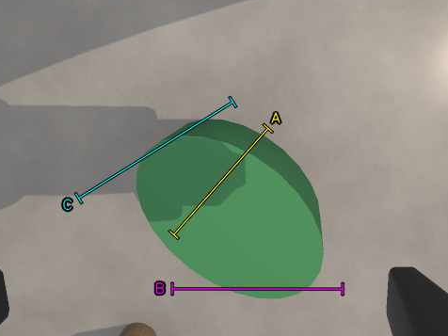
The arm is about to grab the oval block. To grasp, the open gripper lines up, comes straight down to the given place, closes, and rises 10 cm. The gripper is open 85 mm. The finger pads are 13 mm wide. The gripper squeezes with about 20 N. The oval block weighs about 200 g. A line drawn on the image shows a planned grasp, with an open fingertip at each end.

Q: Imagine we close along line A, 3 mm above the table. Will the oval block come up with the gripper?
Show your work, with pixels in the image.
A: Open fingertips: (173, 234) and (267, 128)
Way in: clear.
The fingers overlap it by 41 mm from their tips.
Width at the pads: 64 mm
Once gripped, the pads press on it about 5° from head-on.
Weight: about 200 g
Center of mass: (239, 203), 14 mm horizontally from the middle of where it's gripped
The pads can hold that.
Answer: Yes.
